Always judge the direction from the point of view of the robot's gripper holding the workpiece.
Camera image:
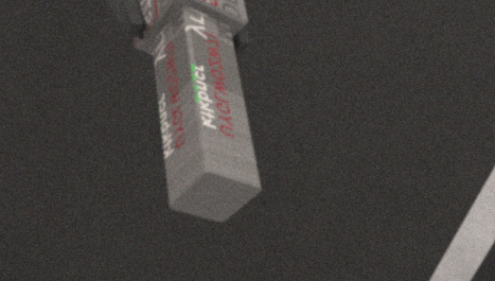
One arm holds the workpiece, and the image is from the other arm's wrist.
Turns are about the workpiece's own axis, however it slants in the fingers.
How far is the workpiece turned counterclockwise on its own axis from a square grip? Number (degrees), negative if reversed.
16
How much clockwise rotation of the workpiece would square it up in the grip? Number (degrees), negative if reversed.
16
